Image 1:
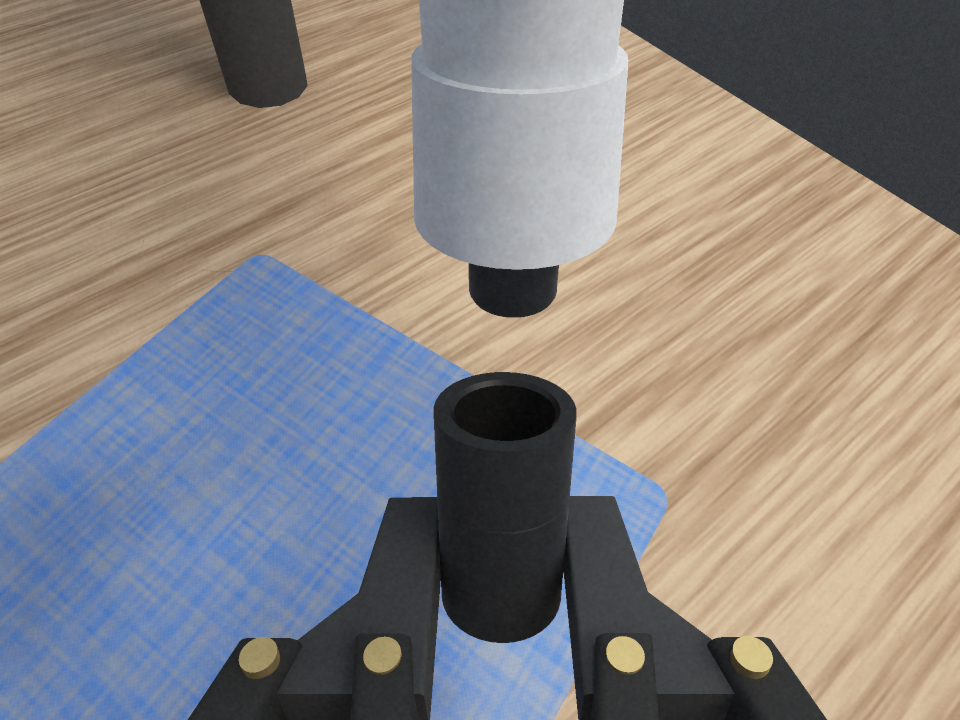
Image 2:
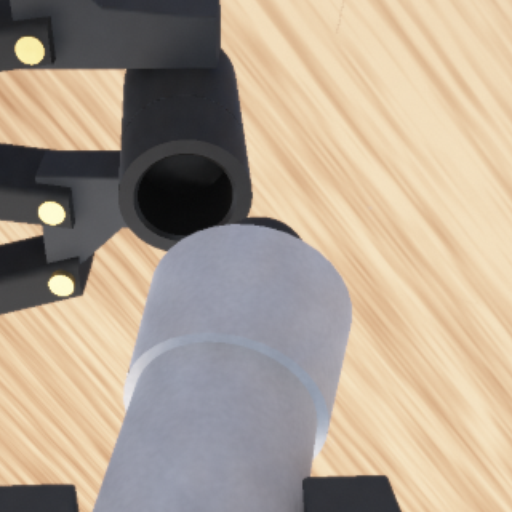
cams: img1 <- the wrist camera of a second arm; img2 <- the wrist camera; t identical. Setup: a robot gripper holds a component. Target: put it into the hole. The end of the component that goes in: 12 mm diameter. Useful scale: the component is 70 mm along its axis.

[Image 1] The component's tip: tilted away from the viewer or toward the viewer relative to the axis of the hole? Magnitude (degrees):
Away, 13°

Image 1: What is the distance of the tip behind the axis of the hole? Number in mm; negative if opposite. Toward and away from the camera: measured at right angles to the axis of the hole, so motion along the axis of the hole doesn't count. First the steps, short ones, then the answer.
Image 1: tip at (512, 292), hole at (504, 408)
Image 2: tip at (262, 252), hole at (185, 198)
Let g be the gap along the axis, d the offset away from image 1's camera, and s the offset to the right in image 1
s ≈ 0.7 mm
In image 1 it looks 15.9 mm out along the axis: 0.83 g + 0.55 d = 15.9
In image 2 it looks 9.8 mm across the axis (right is positive): 1.0 d - 0.03 s = 9.8
Solving: g = 12.6 mm, d = 9.8 mm
Answer: 9.8

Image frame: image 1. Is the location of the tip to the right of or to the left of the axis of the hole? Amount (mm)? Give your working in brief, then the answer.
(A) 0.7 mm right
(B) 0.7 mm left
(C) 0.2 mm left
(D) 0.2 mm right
Tip at (512, 292), hole at (504, 408)
Gap along the axis ≈ 12.6 mm
Pushed straight in, it lands at (510, 371)
Its miss has a component of 5.0 px to the right
Scale that way ≈ 7.13 px/mm
Offset = 5.0 / 7.13 = 0.7 mm
Answer: A
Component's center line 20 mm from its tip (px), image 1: (516, 152)
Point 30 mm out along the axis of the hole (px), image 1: (509, 182)
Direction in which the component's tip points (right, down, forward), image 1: [0.01, 0.74, 0.67]
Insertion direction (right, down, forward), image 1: [0.00, 0.87, 0.49]
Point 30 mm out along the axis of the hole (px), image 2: (191, 334)
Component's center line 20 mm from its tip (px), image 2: (238, 349)
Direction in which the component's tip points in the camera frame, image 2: [0.24, -0.59, 0.77]
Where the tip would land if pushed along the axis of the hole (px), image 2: (254, 200)
